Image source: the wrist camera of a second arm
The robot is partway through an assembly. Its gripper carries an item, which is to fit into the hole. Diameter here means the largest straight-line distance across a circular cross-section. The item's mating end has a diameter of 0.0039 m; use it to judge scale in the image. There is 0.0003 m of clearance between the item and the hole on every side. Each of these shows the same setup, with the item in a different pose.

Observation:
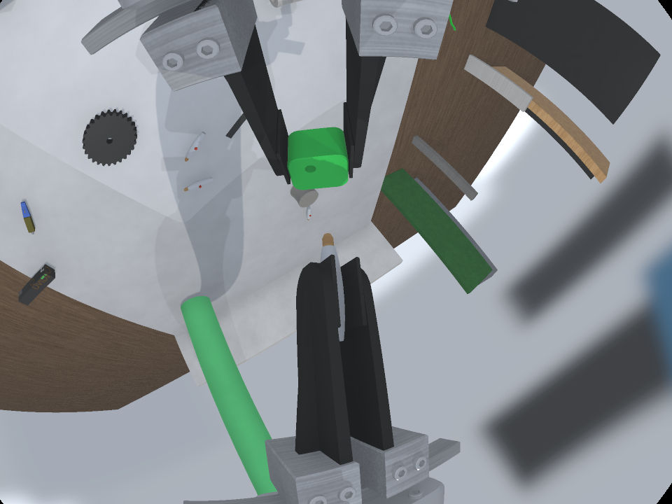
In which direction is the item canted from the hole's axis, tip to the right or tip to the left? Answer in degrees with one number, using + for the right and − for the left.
0
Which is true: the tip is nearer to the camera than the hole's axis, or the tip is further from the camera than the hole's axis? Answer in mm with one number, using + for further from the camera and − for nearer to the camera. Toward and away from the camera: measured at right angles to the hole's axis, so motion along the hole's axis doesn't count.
2.2
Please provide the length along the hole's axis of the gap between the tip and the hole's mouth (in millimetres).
27.3

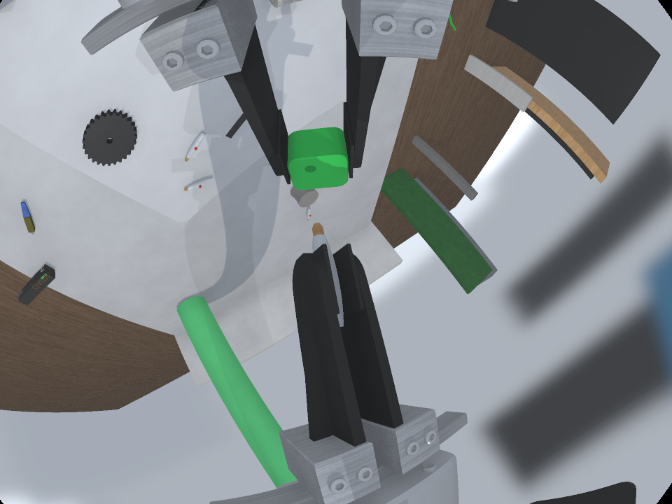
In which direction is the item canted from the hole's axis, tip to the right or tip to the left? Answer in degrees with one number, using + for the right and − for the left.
-6
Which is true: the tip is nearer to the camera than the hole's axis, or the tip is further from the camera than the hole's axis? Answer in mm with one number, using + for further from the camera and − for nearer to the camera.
1.9
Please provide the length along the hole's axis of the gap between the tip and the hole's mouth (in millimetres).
23.2

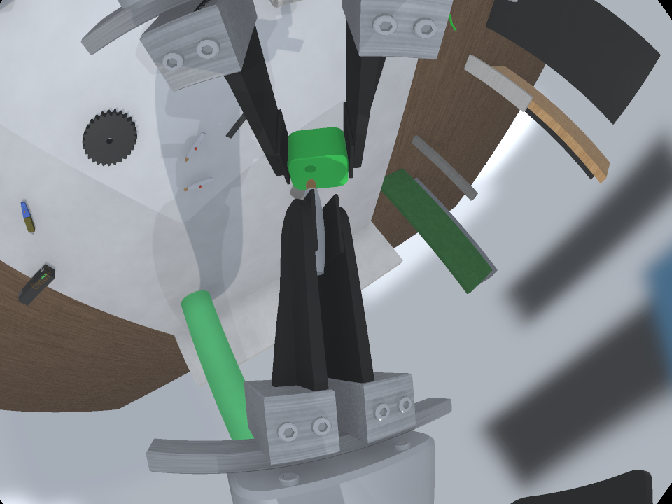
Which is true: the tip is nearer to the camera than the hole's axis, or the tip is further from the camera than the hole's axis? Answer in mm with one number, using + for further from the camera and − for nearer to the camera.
0.0
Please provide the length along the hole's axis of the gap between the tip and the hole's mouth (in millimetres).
5.8

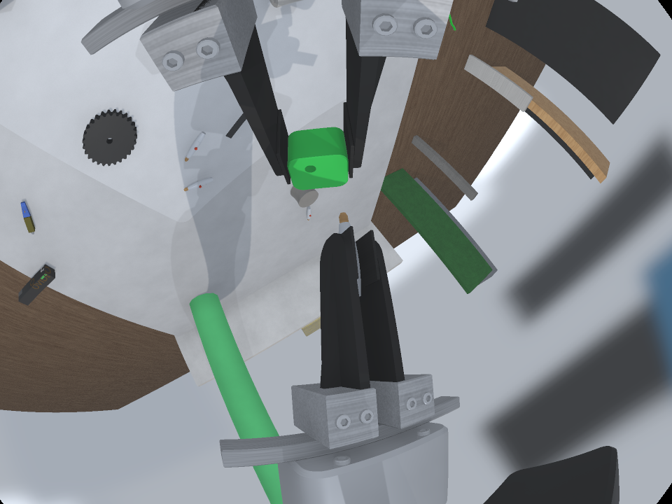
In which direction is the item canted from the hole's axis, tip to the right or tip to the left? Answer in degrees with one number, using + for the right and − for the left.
-2
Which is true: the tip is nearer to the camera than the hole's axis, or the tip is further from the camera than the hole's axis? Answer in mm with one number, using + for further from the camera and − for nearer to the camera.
18.9
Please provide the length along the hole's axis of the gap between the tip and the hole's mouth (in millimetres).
10.4

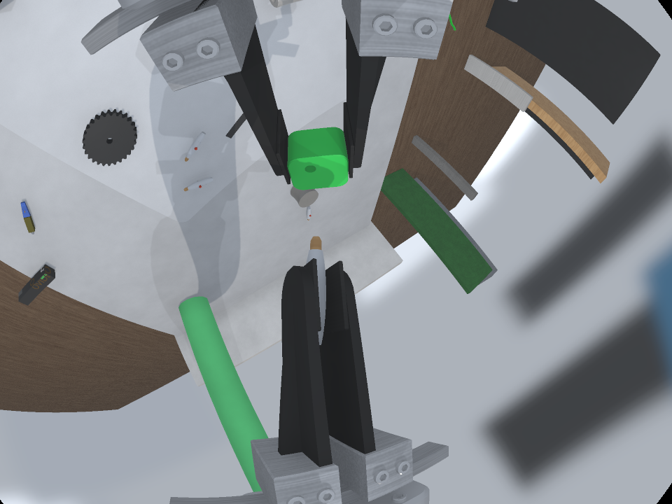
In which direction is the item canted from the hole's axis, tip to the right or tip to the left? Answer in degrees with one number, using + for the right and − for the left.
5
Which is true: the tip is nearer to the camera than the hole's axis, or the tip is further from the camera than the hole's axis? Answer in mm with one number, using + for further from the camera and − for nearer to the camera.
2.1
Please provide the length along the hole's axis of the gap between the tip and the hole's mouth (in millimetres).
28.1
